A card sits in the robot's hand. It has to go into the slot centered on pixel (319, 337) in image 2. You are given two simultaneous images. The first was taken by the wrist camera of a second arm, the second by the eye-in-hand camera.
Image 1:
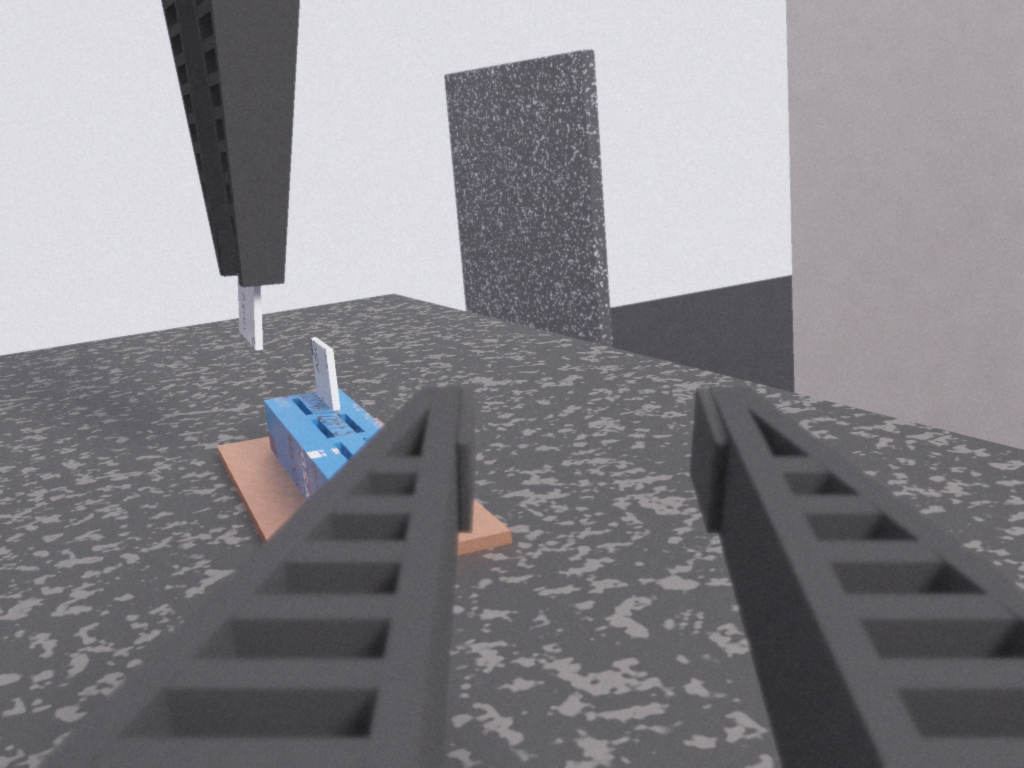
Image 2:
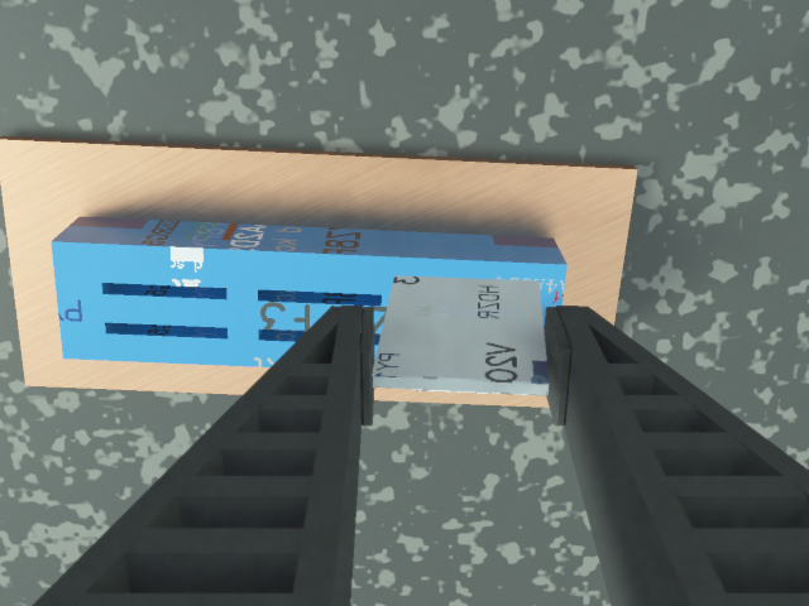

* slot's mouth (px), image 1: (350, 423)
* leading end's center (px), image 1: (250, 340)
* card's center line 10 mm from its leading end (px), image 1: (249, 308)
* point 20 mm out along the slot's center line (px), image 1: (343, 356)
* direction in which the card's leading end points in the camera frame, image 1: [-0.04, 0.96, 0.28]
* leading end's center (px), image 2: (466, 283)
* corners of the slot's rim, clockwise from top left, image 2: (258, 329), (380, 334), (379, 345), (258, 340)
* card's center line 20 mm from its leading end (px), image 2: (462, 342)
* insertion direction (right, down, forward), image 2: [0.00, -0.38, 0.93]
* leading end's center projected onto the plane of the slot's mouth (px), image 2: (457, 238)
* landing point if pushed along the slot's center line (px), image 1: (261, 416)
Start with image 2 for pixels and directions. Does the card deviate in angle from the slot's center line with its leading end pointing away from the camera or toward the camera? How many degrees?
toward, 5°
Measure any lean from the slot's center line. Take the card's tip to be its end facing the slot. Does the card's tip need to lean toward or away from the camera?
It needs to lean away from the camera.
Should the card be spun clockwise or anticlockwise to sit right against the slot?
clockwise
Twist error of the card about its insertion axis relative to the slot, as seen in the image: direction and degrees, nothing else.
counterclockwise 3°
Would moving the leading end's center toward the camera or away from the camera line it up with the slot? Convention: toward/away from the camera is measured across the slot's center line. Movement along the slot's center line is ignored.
away
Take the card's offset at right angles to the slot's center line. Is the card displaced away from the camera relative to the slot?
No
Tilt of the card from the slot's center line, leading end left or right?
right
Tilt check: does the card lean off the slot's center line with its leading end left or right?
right
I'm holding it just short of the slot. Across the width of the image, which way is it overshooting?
To the right.
